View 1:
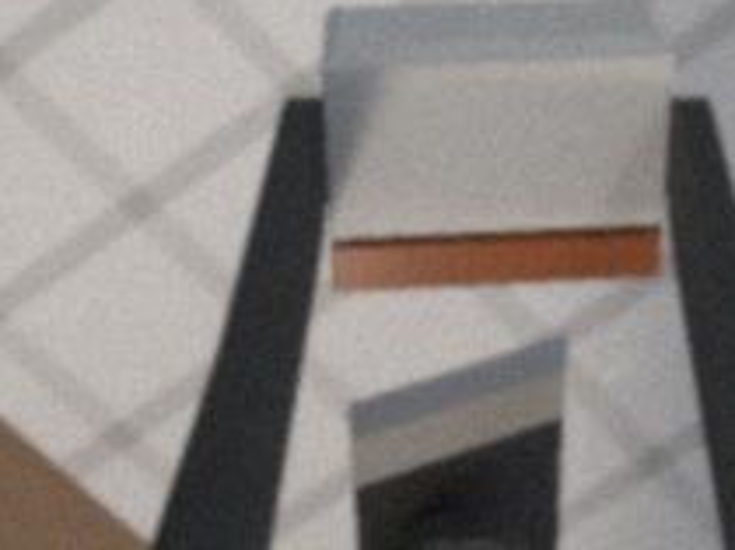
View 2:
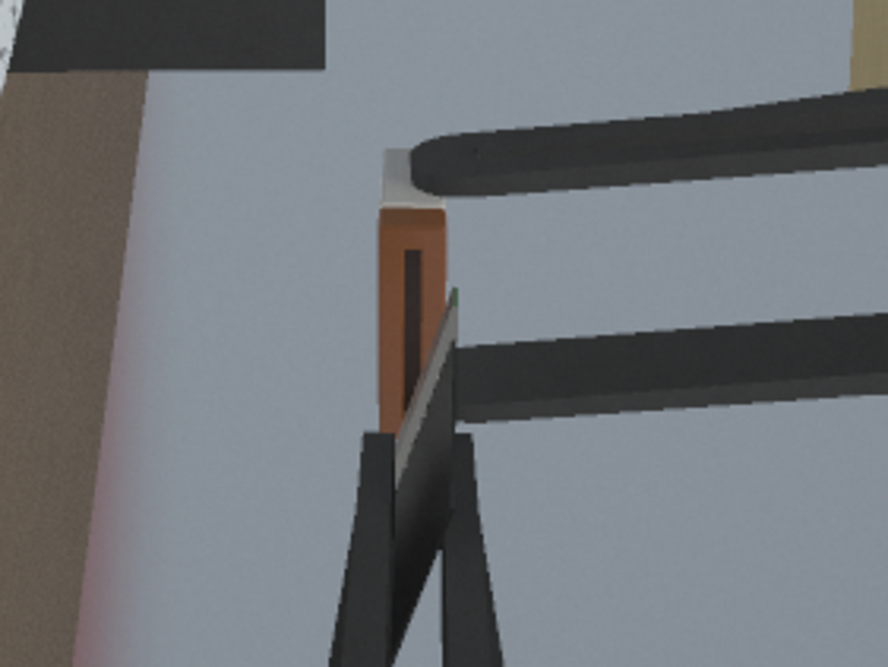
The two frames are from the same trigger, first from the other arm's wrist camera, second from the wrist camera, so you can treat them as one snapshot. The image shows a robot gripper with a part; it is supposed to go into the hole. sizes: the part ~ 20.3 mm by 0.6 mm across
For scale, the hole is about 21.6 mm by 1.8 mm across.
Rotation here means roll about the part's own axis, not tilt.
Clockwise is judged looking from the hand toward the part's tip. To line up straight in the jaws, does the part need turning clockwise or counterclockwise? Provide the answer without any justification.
Counterclockwise

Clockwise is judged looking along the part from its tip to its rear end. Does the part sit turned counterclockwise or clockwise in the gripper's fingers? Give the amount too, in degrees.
Counterclockwise, 17°

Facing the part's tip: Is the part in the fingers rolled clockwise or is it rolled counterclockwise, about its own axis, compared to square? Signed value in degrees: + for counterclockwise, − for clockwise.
17

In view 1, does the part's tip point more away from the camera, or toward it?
Toward

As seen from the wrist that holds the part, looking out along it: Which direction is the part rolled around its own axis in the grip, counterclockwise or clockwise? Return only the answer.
Clockwise
